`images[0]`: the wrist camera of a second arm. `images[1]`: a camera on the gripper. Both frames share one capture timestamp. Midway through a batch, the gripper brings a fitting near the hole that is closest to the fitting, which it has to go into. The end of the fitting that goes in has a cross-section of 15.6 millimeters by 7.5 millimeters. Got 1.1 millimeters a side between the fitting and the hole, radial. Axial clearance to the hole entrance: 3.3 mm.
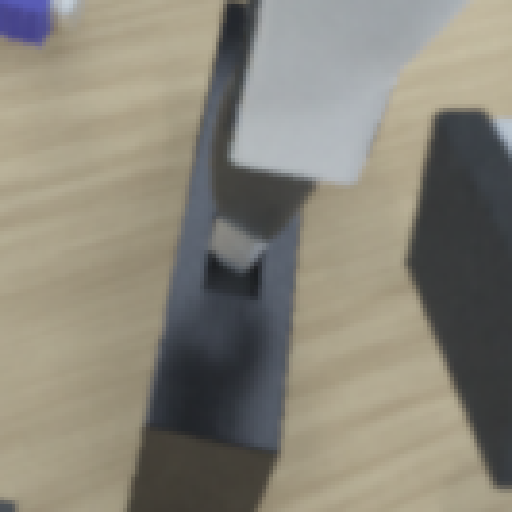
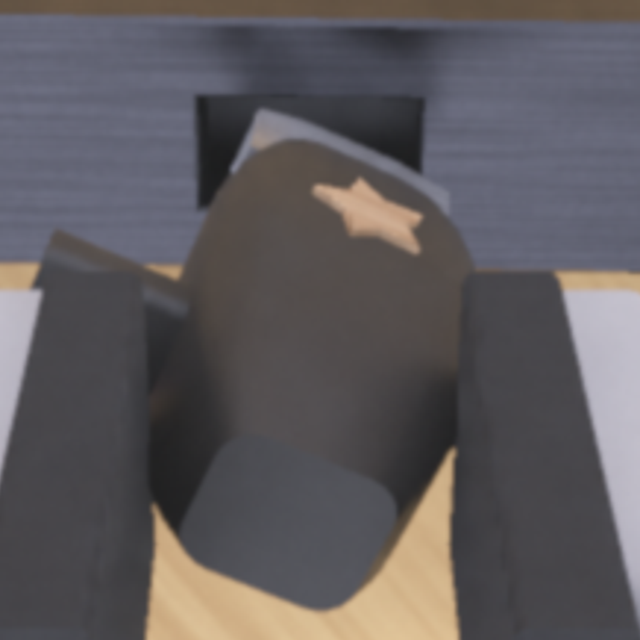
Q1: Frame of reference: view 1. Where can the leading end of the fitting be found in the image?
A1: [242, 254]

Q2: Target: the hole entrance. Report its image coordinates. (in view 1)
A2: [235, 254]

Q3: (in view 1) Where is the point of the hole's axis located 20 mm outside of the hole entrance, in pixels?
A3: [256, 177]

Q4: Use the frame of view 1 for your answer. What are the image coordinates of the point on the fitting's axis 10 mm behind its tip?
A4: [255, 215]

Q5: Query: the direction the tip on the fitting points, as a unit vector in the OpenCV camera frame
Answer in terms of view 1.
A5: [-0.11, 0.69, 0.72]

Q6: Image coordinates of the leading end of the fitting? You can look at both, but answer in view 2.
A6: [339, 161]

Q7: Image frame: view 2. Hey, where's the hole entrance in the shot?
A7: [309, 155]

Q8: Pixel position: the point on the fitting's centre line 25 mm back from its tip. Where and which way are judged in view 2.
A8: [318, 307]

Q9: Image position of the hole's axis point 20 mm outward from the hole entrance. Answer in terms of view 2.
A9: [300, 270]

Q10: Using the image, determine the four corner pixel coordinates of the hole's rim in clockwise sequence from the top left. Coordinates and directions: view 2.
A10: [196, 96], [422, 99], [418, 211], [200, 208]

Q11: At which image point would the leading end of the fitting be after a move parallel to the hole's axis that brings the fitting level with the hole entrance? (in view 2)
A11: [340, 144]

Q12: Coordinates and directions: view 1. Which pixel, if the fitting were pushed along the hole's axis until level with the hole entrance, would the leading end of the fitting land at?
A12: [239, 266]

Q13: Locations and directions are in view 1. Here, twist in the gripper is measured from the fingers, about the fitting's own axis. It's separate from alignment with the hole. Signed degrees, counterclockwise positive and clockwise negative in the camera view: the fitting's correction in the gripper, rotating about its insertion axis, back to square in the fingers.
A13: 24°

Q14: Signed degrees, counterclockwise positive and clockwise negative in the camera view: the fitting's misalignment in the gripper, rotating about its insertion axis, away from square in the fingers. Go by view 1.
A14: -24°

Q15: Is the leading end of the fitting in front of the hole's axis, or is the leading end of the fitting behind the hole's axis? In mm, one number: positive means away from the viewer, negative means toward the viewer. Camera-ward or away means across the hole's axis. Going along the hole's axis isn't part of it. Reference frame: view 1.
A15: -2.4

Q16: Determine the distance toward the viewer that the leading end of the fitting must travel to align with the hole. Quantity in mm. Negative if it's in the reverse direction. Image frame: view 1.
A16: -2.4

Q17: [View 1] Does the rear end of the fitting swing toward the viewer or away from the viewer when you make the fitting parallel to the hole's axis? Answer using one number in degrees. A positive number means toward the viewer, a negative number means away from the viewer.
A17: 2

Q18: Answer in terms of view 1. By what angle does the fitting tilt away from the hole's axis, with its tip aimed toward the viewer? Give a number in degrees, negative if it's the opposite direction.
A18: 2

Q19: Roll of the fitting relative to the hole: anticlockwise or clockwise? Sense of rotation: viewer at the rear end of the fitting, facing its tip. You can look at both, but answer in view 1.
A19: clockwise

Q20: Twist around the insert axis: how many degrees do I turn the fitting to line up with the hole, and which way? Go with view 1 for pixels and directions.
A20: 24°, counterclockwise

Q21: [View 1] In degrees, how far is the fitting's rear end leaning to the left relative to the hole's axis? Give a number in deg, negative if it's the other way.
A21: -1

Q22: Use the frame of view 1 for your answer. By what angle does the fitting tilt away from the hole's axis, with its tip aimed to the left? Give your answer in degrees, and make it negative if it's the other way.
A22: 1

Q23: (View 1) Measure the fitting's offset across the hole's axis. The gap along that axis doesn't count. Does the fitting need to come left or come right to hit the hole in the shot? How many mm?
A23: Left, 1.2 mm

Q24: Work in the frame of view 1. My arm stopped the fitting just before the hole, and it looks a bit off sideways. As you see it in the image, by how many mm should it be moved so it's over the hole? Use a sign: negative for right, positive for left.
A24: +1.2 mm

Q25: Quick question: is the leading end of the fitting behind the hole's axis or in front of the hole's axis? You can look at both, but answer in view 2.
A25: in front

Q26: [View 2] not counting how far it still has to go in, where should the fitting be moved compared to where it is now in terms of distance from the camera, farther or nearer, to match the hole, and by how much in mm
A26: farther, 1.1 mm
